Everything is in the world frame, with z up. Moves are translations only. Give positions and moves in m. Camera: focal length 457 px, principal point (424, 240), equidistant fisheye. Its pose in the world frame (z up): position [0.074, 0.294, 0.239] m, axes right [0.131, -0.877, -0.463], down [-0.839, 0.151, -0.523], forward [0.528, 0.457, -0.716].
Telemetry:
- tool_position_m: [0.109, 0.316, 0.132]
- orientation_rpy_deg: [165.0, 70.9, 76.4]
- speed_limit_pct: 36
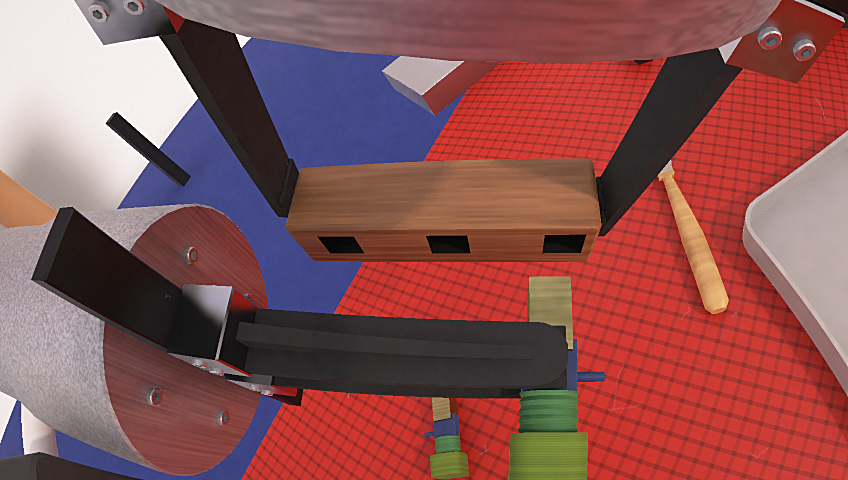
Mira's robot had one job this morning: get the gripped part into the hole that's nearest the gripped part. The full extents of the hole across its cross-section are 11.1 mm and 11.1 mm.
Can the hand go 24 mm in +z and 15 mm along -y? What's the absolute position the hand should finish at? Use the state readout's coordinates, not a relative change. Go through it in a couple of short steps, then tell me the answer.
Now at [0.109, 0.316, 0.132]
Move by [0.000, -0.015, 0.024]
x: 0.109 + 0.000 = 0.109
y: 0.316 - 0.015 = 0.301
z: 0.132 + 0.024 = 0.156
Final answer: [0.109, 0.301, 0.156]
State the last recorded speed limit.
36%
